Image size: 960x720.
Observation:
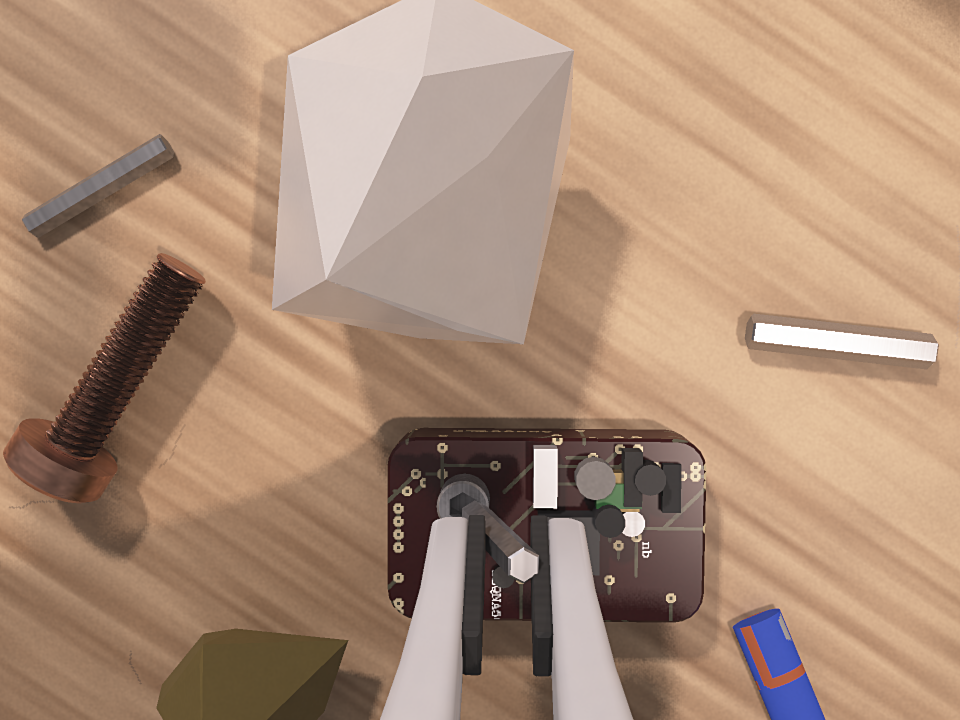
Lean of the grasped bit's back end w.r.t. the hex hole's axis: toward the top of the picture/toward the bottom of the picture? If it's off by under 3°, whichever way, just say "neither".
neither
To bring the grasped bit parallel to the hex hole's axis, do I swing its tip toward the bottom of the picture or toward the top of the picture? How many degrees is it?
0°
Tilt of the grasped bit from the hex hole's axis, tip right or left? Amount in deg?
Left, 15°
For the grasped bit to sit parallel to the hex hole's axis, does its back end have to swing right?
No
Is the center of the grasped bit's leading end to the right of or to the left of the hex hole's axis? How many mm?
Right, 2.2 mm
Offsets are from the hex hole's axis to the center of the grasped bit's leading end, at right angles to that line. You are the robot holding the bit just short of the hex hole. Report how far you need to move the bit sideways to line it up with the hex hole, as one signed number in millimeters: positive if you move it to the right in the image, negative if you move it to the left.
-2.2 mm
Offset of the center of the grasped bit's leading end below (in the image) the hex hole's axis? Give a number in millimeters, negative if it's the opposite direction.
0.5
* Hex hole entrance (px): [462, 507]
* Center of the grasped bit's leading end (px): [474, 514]
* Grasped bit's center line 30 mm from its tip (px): [522, 564]
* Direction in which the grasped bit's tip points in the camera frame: [-0.23, -0.07, 0.97]
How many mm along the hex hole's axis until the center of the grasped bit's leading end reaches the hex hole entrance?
Hard to tell when looking along the axis: about 0 to 9 mm. A look from the side would settle it.
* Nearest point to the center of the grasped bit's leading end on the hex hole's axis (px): [461, 511]
